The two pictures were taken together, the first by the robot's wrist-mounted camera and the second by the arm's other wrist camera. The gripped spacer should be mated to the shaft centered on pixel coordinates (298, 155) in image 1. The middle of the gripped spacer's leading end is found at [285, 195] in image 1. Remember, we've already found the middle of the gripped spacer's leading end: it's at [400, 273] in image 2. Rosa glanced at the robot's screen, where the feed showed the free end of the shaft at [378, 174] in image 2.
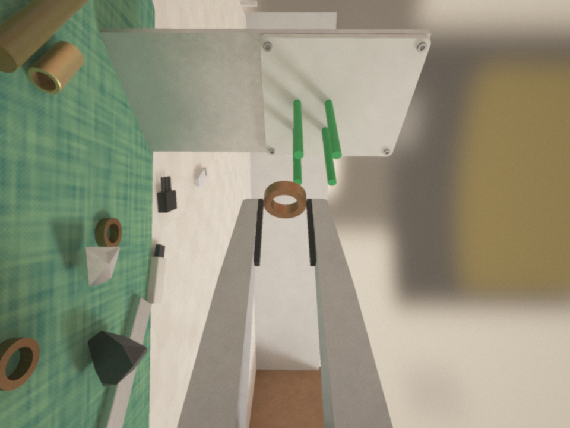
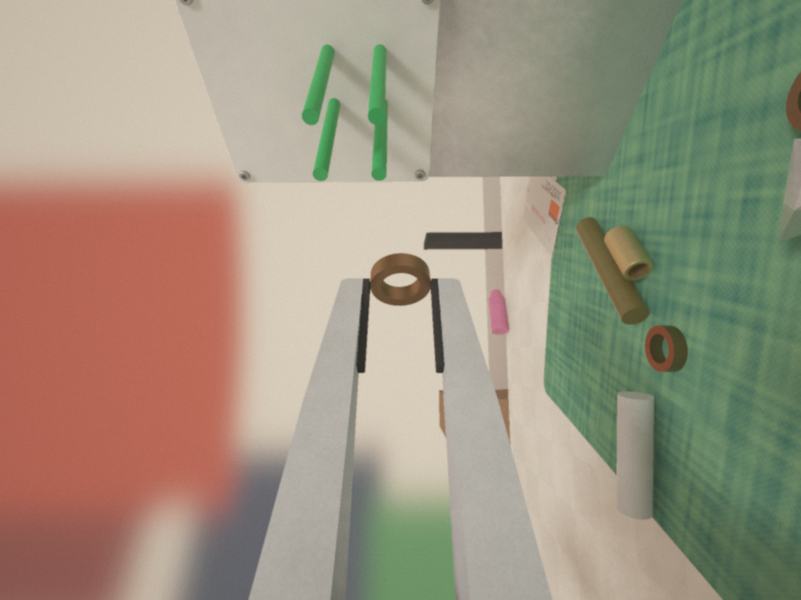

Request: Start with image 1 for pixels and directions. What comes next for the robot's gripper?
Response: Move the gripped spacer 7.7 mm right and 11.0 mm away from the camera. Then guide it straight on.
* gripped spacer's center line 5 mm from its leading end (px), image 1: [284, 203]
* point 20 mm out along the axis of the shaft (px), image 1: [299, 177]
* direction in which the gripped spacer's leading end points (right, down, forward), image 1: [0.04, -0.77, 0.64]
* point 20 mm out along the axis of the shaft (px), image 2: [377, 205]
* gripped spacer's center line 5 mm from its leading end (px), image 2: [400, 284]
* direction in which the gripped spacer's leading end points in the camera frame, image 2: [-0.04, -0.77, 0.64]
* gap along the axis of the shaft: 44.7 mm
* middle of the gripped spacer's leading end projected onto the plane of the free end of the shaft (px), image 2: [399, 196]
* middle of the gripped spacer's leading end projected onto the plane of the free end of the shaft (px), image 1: [285, 140]
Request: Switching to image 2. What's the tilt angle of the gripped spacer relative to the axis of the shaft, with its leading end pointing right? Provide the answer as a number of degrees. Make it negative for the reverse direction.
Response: -1
